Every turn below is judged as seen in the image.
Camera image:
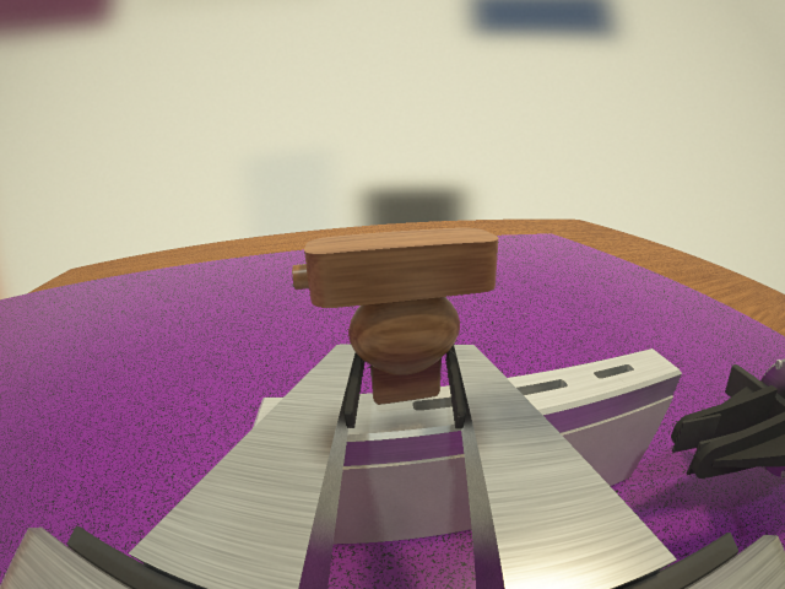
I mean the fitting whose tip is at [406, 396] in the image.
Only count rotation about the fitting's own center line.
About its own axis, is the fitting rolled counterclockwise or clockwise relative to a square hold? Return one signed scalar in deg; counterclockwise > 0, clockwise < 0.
11
